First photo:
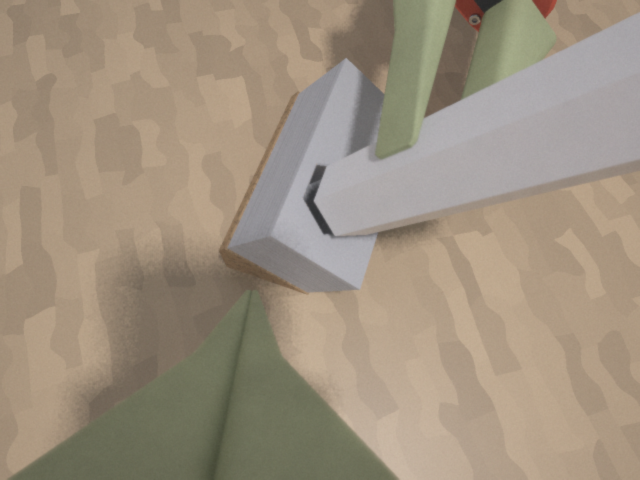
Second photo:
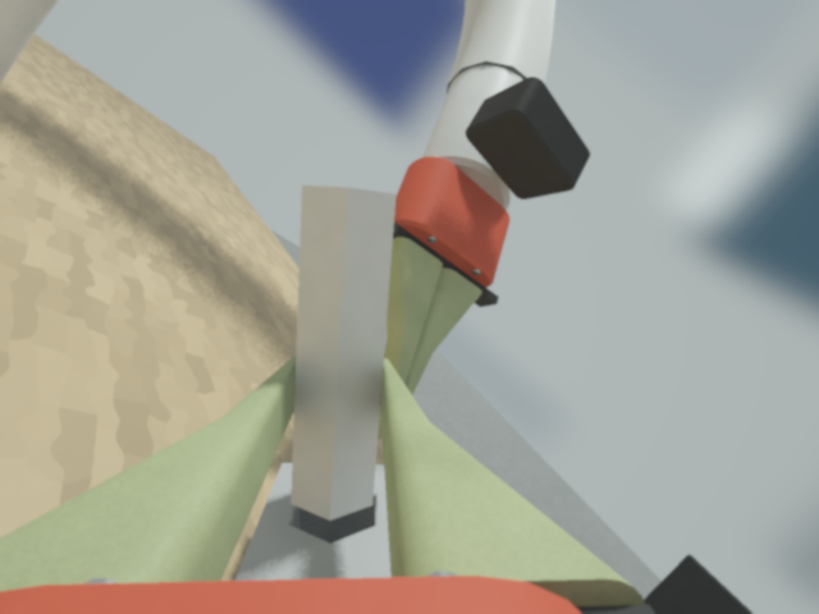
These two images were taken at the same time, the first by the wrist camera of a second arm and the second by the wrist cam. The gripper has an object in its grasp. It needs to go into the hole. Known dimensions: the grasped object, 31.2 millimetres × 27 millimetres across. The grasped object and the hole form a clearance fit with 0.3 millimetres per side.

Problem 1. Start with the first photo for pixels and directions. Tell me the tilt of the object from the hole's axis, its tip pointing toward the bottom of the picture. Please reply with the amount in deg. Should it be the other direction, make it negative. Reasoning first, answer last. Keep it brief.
Tip at (346, 201)
50 mm back along its center line: (451, 164)
If it were straight, that would be at (454, 166)
The difference has a component of 3.2 px toward the top of the picture
At about 3.41 px/mm, that's 3.2 / 3.41 = 0.9 mm
Its tail end leans asin(0.9 / 50) = 1° that way, so its tip points toward the bottom of the picture
Final answer: 1
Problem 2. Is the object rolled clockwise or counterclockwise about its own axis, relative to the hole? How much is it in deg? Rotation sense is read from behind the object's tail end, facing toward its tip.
counterclockwise, 1°
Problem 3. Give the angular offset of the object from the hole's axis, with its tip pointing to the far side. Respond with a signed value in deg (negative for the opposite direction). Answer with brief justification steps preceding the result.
Tip at (346, 201)
50 mm back along its center line: (451, 164)
If it were straight, that would be at (454, 166)
The difference has a component of 1.6 px to the near side
At about 2.03 px/mm, that's 1.6 / 2.03 = 0.8 mm
Its tail end leans asin(0.8 / 50) = 1° that way, so its tip points to the far side
Final answer: 1
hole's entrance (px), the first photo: (337, 199)
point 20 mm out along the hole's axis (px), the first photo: (370, 188)
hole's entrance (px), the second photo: (335, 508)
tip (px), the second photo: (334, 490)
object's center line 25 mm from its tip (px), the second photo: (337, 424)
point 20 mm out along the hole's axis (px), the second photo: (337, 456)
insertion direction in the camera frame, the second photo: [-0.06, 0.98, 0.19]
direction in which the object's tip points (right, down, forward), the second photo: [-0.08, 0.98, 0.19]
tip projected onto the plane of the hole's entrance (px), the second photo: (333, 505)
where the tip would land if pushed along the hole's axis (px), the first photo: (337, 204)
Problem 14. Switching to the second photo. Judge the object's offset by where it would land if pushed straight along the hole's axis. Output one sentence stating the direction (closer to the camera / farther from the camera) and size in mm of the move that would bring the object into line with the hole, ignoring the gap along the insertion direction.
Move it 1.7 mm closer to the camera.
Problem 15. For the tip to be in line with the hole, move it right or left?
right
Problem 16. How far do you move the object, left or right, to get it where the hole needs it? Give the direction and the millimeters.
0.8 mm right
